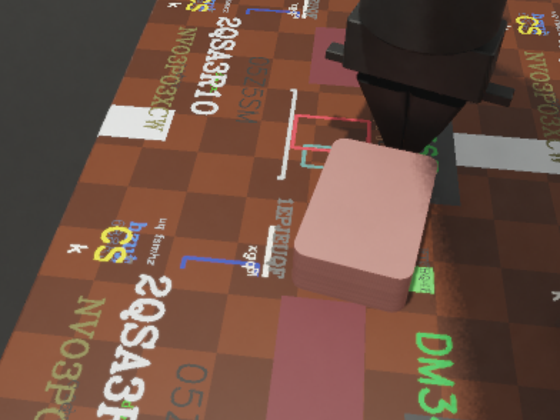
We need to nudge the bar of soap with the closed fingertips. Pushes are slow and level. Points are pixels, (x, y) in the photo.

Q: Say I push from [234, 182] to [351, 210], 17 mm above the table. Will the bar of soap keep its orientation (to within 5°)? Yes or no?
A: Yes
